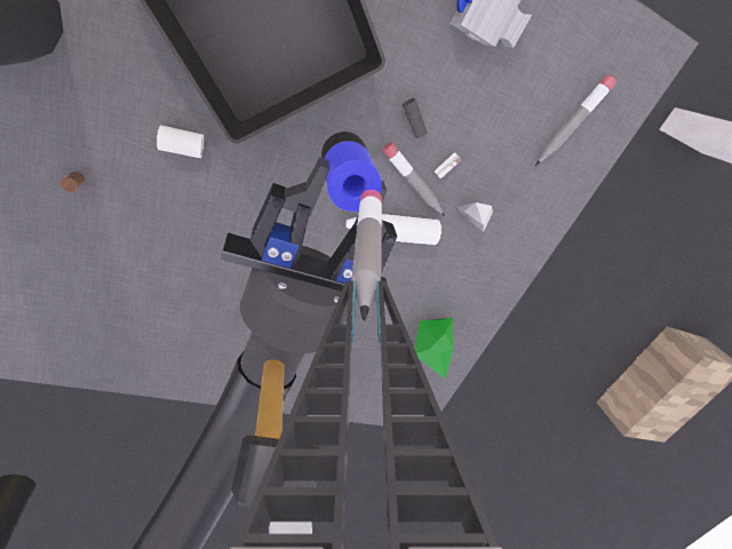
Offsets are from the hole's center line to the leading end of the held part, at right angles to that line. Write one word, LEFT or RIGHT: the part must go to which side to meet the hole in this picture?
LEFT
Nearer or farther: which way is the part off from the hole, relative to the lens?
Farther
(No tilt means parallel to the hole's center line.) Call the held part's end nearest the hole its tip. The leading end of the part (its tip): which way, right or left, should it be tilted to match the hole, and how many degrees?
Left, 10°
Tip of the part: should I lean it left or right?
Left.
